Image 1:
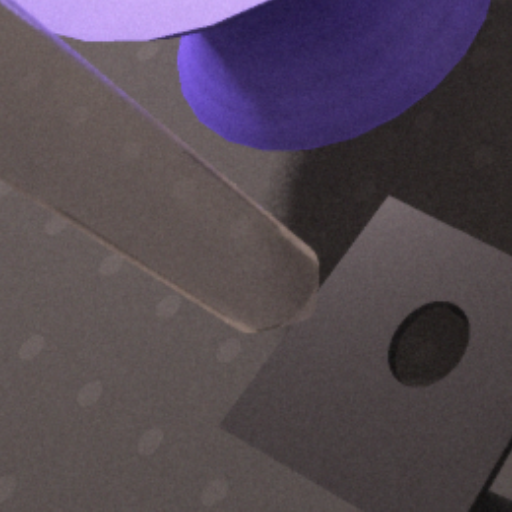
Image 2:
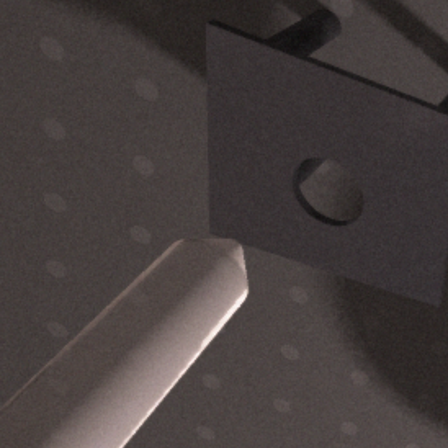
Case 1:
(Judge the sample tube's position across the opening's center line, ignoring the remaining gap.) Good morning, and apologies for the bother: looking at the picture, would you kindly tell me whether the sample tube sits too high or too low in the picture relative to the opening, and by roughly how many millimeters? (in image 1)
Too low, by 4.5 mm
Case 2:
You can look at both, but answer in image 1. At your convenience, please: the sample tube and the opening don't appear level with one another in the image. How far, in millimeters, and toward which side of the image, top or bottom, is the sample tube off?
Toward the bottom, 4.5 mm
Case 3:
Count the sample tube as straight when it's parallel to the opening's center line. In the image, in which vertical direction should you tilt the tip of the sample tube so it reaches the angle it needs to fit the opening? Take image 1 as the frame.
Up
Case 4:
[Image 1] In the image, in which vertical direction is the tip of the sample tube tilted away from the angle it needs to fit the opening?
Down
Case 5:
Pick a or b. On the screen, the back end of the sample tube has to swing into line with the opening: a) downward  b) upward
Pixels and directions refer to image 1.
a
